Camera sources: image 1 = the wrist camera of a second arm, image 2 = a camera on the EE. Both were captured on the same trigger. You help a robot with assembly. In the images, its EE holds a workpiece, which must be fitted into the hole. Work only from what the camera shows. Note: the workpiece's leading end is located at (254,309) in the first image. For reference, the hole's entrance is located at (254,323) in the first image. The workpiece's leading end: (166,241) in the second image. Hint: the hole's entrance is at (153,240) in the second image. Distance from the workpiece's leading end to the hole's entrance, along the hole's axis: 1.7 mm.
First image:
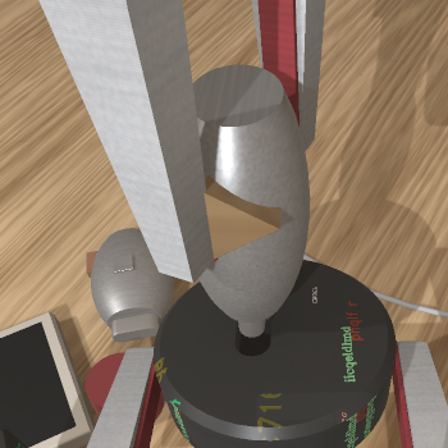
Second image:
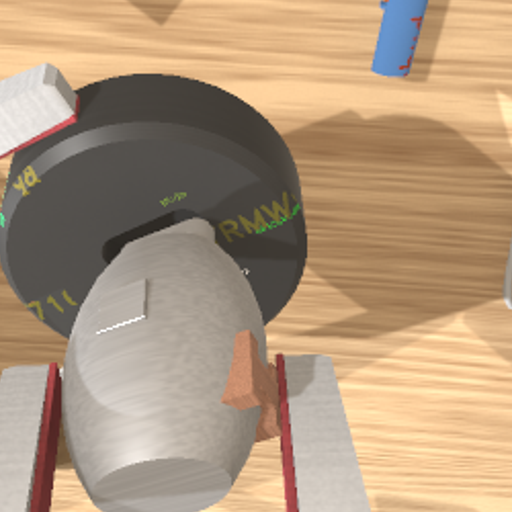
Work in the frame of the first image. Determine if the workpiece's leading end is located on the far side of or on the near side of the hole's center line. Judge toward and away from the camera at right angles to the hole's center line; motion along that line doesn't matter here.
far side

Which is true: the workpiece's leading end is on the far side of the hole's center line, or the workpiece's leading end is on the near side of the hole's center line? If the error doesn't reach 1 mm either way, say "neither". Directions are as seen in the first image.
far side

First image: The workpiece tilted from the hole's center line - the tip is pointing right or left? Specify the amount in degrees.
left, 2 deg

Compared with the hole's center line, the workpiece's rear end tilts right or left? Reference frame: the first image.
right

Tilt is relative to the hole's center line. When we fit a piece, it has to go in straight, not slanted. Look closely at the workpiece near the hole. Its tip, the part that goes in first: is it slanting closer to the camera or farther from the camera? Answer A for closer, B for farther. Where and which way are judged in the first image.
B

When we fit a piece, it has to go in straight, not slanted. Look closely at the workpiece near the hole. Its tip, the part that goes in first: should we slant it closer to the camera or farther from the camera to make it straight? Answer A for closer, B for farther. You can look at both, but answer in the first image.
A

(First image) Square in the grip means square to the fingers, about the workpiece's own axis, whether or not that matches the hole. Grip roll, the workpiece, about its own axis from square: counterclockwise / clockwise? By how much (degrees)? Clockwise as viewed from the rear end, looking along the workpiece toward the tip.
counterclockwise, 24 deg

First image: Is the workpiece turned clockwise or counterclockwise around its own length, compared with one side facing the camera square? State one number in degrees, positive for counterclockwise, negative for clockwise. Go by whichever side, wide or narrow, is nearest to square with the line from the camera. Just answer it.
-8

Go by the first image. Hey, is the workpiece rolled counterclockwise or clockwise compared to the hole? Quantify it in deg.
clockwise, 2 deg

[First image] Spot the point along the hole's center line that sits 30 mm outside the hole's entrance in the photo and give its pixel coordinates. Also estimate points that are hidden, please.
(238,212)

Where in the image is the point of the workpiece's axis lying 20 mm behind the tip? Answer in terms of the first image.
(248,240)

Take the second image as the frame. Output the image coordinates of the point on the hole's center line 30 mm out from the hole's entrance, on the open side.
(148,370)

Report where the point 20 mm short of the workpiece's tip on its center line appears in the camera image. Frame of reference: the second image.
(164,329)

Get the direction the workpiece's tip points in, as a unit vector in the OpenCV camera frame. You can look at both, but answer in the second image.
[-0.01, -0.79, 0.61]

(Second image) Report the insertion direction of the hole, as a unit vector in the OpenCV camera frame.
[-0.01, -0.76, 0.65]

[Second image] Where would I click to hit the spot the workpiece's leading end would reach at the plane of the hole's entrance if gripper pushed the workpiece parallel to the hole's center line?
(166,235)

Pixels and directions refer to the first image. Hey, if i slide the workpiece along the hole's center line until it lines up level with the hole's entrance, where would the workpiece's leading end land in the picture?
(254,315)

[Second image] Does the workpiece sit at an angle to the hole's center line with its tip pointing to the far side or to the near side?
near side

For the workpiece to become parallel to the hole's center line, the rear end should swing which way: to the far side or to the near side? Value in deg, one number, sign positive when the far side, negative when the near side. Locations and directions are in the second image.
-3
